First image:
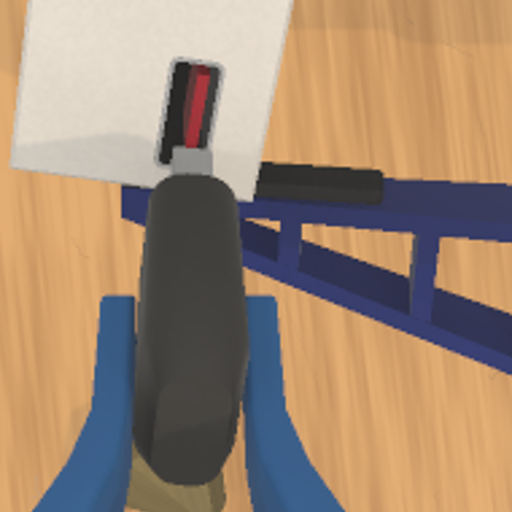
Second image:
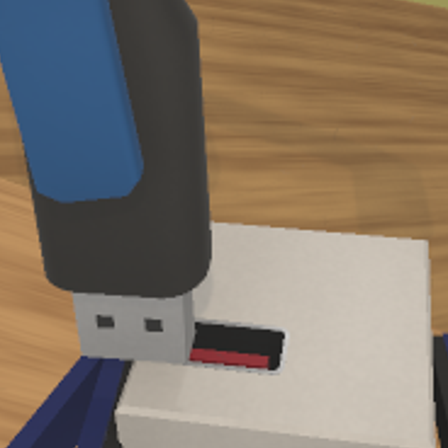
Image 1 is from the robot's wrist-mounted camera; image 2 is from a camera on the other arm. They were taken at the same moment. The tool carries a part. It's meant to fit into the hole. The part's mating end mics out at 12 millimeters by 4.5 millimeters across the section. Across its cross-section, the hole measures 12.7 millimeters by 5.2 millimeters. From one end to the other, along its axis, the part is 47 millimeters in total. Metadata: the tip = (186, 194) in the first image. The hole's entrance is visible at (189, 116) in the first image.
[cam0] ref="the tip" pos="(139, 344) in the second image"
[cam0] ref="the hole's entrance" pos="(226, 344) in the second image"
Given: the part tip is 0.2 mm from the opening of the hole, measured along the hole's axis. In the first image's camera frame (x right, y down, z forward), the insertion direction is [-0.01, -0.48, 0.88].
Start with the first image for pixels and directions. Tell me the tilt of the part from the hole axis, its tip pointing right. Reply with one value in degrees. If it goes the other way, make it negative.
0
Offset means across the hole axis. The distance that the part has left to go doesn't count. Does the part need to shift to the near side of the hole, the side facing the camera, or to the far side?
near
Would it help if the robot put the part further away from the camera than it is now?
No
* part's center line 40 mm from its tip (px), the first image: (190, 390)
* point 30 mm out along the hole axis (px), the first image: (193, 244)
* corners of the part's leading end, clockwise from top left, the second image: (93, 324), (196, 331), (187, 365), (80, 357)
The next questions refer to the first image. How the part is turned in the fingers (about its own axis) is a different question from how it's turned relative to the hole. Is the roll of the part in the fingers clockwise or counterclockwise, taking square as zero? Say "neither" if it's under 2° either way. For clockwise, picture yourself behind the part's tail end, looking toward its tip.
clockwise
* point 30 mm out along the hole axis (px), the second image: (211, 123)
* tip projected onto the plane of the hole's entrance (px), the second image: (139, 345)
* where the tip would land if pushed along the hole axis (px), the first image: (186, 193)
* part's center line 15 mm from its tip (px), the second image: (127, 240)
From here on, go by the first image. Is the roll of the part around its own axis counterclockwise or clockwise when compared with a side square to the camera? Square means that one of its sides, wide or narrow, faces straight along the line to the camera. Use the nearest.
clockwise
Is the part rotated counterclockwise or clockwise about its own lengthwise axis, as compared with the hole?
counterclockwise
